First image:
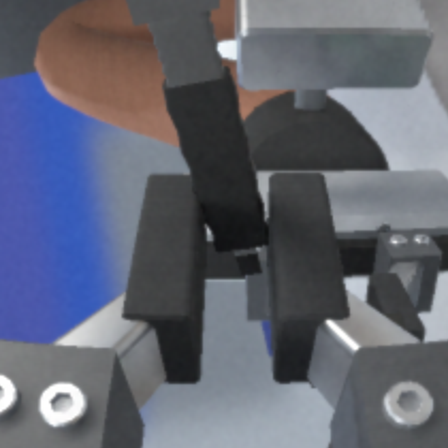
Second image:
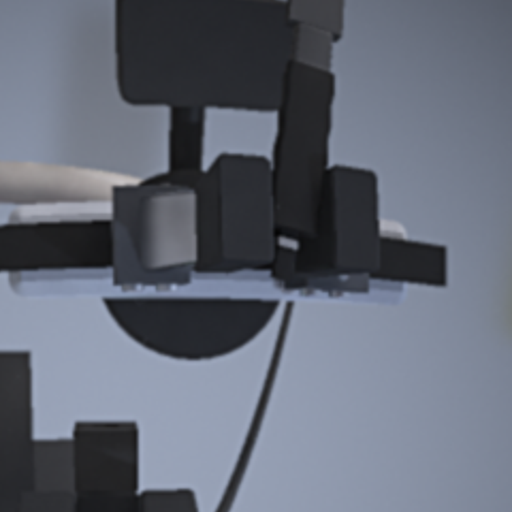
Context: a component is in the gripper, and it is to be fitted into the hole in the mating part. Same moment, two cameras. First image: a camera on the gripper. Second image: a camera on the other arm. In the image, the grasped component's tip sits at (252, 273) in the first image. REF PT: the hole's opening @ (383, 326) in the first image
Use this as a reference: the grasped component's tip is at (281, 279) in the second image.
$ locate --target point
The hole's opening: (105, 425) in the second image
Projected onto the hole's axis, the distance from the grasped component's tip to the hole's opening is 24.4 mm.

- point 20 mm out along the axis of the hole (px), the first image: (403, 271)
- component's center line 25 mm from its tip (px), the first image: (222, 171)
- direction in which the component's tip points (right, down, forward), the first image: [0.20, 0.77, 0.61]
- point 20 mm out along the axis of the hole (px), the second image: (103, 302)
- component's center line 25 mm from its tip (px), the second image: (301, 146)
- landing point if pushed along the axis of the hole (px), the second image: (277, 420)
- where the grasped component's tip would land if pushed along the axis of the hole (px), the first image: (250, 342)
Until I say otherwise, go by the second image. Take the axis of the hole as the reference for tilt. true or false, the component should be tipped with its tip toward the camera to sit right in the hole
false
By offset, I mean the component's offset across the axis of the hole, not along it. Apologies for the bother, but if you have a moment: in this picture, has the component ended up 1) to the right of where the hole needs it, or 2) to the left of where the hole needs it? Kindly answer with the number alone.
1
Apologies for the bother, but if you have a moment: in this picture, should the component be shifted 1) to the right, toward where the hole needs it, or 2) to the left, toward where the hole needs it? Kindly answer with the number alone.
2
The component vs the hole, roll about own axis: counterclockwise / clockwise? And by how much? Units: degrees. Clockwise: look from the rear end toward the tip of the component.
Can't tell exactly from this view: somewhere between 7° clockwise and 28° counterclockwise. A closer look or another angle would help.
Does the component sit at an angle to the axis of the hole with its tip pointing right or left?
left
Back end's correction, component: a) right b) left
b
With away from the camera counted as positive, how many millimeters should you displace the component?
-7.9 mm
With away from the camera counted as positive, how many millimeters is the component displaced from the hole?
7.9 mm
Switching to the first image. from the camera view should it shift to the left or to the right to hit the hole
to the right
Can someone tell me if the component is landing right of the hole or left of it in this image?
It's landing left of it.
